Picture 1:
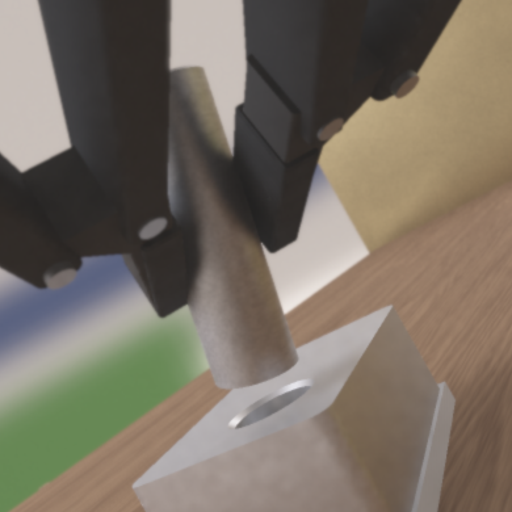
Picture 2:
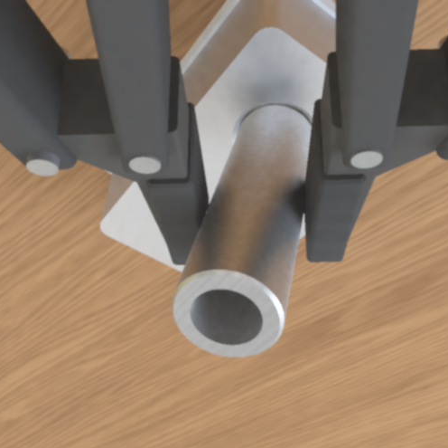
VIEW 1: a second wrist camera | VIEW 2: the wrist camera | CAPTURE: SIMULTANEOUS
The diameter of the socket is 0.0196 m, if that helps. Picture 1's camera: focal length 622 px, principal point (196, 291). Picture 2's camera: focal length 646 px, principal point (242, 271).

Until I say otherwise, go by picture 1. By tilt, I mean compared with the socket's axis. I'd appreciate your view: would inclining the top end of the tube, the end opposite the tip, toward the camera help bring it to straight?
No
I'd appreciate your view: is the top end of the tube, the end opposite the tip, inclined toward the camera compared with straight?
Yes
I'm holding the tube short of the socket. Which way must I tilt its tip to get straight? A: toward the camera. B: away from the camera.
A
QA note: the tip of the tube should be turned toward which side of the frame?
Right
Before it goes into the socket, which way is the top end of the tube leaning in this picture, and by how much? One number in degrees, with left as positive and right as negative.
-10°
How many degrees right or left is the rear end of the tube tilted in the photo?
10° right.
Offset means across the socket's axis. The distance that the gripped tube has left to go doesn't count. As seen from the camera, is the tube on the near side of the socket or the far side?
near
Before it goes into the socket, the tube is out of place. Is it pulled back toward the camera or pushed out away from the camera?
Pulled back
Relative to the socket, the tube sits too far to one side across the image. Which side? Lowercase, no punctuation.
right
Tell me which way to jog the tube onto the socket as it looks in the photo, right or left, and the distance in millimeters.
Left, 0.9 millimeters
